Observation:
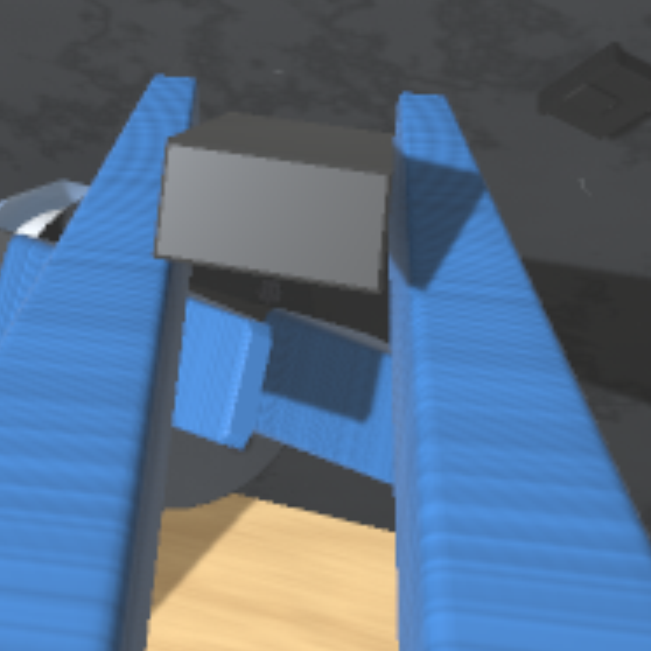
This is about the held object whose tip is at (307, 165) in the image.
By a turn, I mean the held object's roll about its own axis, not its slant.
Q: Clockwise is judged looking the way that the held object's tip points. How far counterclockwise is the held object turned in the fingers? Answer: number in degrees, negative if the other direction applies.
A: -3
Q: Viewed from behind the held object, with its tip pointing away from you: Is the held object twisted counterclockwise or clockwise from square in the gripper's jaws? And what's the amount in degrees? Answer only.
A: 3° clockwise
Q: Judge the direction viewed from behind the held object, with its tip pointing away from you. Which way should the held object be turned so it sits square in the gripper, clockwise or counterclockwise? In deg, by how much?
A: 3° counterclockwise
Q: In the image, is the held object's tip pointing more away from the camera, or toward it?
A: away
